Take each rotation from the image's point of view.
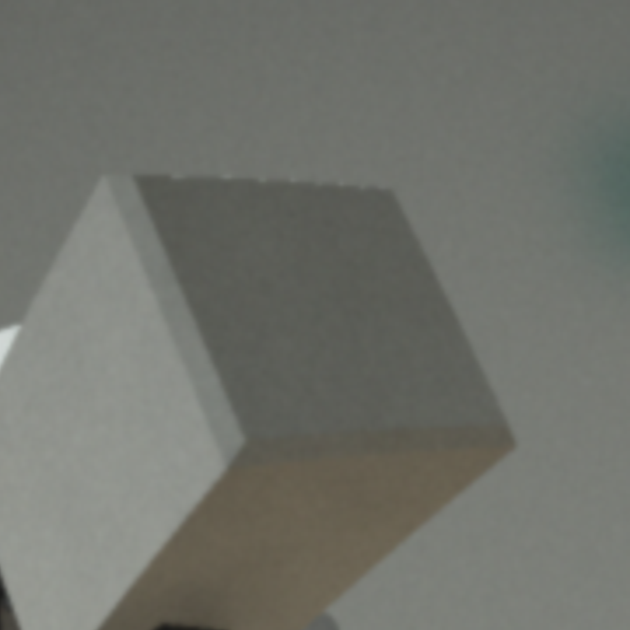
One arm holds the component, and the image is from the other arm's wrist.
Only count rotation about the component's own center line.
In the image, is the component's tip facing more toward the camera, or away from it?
toward
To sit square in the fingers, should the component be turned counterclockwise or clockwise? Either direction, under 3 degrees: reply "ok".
clockwise
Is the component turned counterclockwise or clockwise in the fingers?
counterclockwise
